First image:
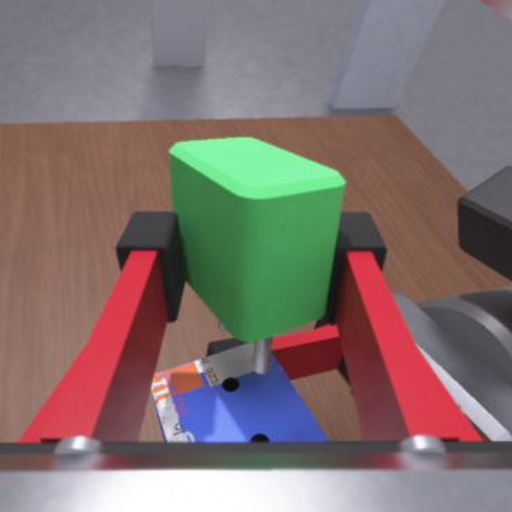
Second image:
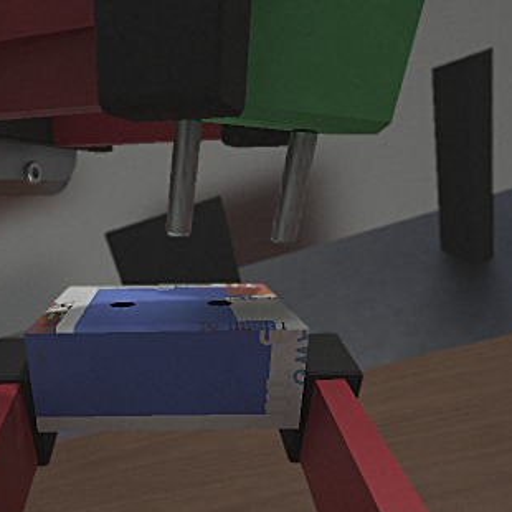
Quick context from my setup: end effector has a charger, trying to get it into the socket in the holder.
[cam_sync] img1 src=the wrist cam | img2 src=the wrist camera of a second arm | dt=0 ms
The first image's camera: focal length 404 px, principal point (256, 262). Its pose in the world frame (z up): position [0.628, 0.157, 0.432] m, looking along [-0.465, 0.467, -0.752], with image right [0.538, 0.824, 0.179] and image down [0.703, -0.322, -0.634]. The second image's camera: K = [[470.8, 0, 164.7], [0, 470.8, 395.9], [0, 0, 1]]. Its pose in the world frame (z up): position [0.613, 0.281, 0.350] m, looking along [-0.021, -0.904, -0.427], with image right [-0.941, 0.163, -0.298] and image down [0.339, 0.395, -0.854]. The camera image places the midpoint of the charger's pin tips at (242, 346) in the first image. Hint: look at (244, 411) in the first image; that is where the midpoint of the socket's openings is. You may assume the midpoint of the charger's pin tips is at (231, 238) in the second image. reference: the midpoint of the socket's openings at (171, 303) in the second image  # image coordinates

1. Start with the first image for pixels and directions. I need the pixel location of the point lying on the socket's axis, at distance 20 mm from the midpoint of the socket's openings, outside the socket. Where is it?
(244, 361)

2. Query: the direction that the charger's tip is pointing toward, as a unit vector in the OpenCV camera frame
[-0.05, 0.88, 0.48]

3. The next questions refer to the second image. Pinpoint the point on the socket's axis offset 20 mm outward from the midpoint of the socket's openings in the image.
(169, 192)

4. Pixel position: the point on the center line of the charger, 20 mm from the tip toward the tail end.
(250, 106)

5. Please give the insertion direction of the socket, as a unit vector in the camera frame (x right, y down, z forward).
[0.02, 0.92, 0.40]

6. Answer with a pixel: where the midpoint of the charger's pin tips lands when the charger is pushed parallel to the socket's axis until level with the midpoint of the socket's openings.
(228, 307)

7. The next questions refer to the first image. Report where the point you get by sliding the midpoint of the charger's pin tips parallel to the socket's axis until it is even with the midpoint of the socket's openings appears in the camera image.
(242, 376)

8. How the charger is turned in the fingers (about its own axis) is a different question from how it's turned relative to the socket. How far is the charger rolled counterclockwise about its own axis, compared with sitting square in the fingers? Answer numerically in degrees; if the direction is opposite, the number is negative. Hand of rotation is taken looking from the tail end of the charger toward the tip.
31

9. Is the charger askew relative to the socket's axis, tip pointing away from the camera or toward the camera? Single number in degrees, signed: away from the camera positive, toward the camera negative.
-7

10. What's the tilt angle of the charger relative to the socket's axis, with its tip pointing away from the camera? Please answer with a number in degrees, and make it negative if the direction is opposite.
-7

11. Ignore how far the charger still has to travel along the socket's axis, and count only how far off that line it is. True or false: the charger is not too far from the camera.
False

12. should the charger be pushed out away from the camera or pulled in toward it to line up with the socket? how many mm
pulled in toward the camera, 11.5 mm

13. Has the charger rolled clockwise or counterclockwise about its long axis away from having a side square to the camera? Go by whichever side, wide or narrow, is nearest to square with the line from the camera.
Counterclockwise

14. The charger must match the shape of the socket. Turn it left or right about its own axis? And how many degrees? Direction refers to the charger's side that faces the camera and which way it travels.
6° left

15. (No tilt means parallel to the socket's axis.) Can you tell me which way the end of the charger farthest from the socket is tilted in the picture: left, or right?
Right
